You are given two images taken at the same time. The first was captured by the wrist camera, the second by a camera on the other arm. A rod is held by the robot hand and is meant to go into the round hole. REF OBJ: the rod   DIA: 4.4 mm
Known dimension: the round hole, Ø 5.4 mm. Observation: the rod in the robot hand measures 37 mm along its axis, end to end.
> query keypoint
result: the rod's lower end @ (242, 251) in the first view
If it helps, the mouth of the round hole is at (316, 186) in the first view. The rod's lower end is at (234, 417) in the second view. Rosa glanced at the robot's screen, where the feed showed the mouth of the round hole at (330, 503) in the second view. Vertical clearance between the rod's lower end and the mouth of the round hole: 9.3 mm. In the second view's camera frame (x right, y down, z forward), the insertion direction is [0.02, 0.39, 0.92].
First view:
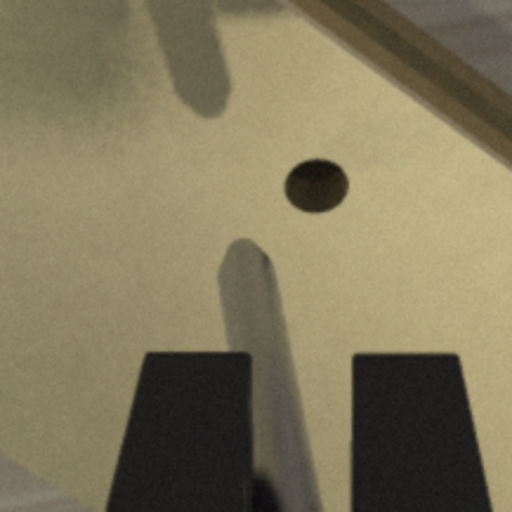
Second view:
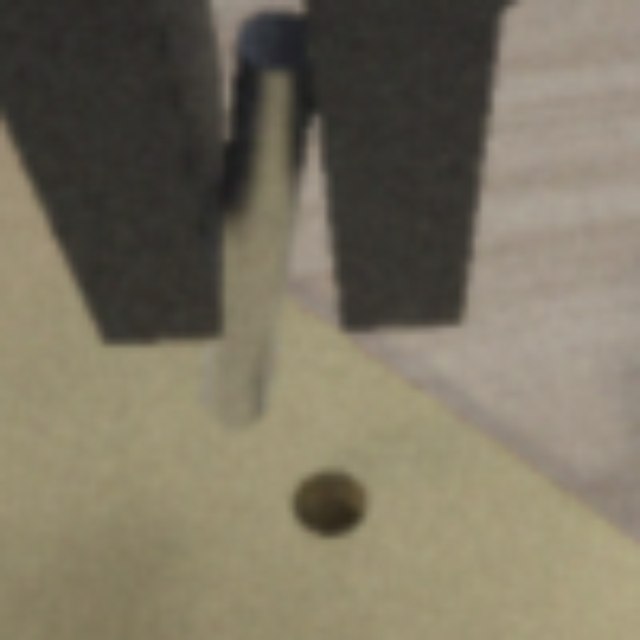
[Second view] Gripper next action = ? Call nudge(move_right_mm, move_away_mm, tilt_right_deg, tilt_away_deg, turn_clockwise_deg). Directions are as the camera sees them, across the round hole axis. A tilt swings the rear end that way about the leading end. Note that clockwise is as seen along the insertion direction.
nudge(6.2, -1.6, -6, 0, 0)

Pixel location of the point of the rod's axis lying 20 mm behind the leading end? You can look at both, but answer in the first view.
(278, 457)

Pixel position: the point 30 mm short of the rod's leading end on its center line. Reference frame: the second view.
(269, 126)

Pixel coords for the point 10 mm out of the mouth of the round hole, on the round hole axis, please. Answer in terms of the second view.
(330, 429)

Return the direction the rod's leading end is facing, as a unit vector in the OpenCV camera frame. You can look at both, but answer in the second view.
[-0.08, 0.38, 0.92]

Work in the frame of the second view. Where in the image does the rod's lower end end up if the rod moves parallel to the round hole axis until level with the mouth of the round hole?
(239, 486)

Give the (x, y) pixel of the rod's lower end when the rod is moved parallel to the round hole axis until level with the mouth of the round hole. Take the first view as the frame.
(240, 174)
